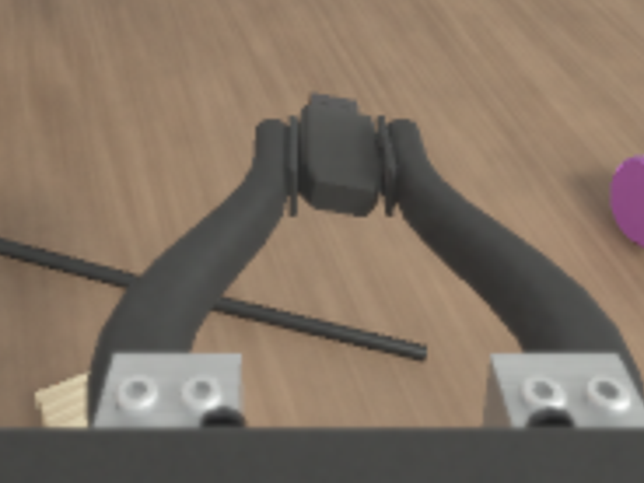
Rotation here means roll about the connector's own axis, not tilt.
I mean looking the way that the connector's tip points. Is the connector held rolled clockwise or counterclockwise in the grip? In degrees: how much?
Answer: 11.4° clockwise
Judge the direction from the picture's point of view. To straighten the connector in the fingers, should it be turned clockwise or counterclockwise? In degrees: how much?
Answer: 11.4° counterclockwise
